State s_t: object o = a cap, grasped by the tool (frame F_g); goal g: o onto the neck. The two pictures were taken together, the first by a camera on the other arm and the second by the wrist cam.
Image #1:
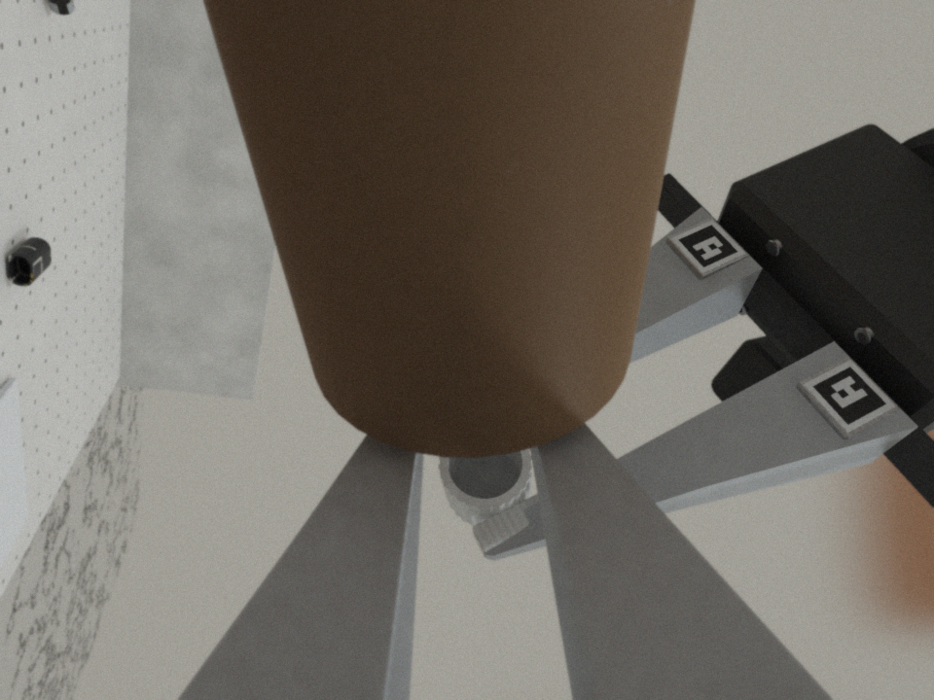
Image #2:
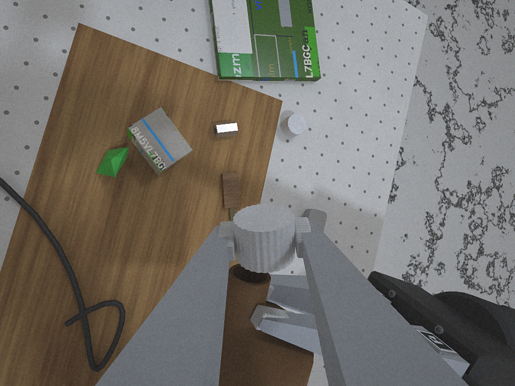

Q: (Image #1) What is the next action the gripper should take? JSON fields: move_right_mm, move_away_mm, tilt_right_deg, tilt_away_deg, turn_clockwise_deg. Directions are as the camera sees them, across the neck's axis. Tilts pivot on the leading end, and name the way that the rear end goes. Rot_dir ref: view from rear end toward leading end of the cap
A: {"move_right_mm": -2.0, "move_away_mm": 4.4, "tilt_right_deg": -2, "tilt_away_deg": -16, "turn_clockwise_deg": 0}
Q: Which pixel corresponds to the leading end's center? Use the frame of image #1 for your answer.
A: (485, 462)
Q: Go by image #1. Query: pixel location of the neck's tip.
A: (475, 425)
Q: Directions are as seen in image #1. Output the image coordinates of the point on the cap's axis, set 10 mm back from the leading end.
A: (486, 476)
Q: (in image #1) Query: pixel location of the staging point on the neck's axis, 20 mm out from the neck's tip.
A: (478, 474)
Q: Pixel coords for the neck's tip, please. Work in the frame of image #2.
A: (250, 273)
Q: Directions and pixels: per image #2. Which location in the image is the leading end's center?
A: (265, 255)
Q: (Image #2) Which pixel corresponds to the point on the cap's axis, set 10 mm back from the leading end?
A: (264, 234)
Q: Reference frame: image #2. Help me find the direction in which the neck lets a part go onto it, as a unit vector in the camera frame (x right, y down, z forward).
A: [-0.19, 0.95, 0.26]
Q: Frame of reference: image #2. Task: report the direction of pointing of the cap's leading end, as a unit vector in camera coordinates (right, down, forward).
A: [0.06, 0.92, 0.40]
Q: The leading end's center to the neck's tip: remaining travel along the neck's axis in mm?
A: 9.2 mm
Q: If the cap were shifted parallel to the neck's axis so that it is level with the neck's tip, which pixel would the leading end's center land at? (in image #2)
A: (261, 275)
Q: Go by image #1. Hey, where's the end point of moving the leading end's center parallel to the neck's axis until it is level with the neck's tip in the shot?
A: (484, 438)
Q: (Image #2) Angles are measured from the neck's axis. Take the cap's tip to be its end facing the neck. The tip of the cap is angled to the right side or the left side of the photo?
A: It is angled to the right side.
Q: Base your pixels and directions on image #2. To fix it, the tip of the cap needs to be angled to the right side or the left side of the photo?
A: It needs to be angled to the left side.
